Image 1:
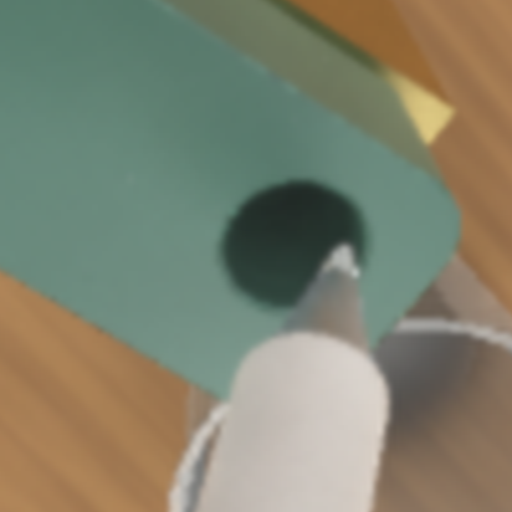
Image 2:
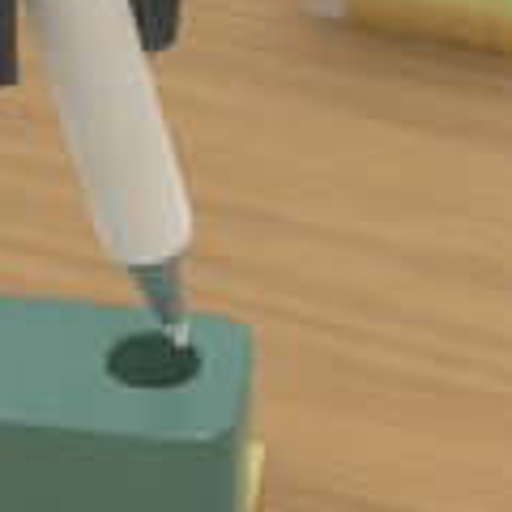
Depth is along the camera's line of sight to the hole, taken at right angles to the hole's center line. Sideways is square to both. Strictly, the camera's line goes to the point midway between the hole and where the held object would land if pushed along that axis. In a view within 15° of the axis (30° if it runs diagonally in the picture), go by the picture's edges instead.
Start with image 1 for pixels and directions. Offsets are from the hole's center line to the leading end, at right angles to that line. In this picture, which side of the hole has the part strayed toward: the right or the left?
It has strayed toward the right.
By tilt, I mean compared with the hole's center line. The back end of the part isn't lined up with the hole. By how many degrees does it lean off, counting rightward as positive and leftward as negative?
-17°
